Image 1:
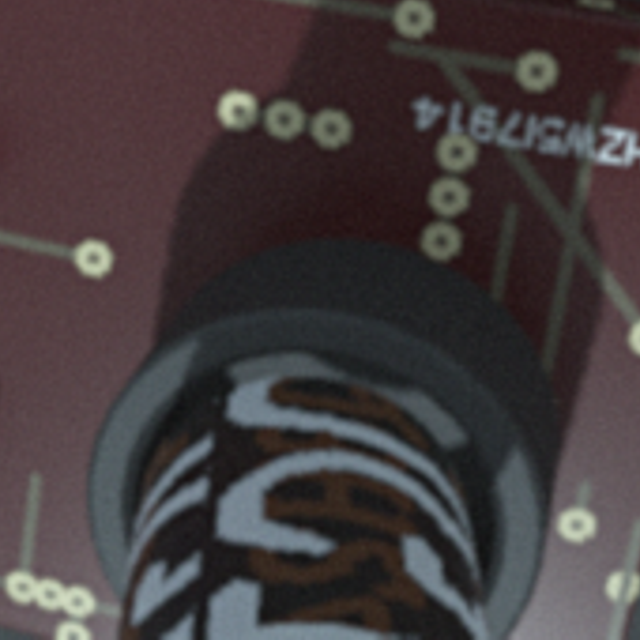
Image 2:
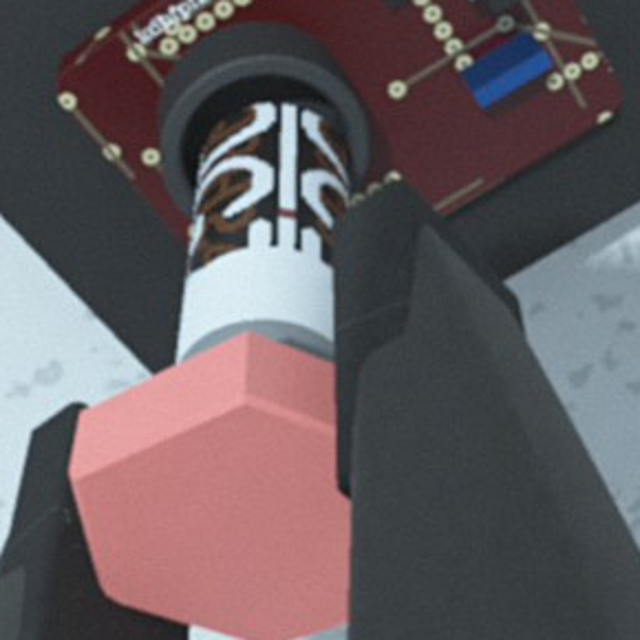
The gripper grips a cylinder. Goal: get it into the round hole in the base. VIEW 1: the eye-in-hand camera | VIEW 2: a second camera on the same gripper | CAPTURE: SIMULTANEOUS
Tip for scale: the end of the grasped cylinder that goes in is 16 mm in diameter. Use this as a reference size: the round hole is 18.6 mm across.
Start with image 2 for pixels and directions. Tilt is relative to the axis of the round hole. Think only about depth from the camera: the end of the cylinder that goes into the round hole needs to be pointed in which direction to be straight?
Away from the camera
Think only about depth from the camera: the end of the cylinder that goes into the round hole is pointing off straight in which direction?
Toward the camera
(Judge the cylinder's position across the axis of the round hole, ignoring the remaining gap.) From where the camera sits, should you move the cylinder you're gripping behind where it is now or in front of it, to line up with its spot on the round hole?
In front
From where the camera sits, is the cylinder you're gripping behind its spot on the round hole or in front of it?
Behind
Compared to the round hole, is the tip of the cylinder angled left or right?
Right.
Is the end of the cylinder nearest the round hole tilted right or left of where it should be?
right
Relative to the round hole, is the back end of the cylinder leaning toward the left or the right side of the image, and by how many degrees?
Toward the left side, 9 degrees
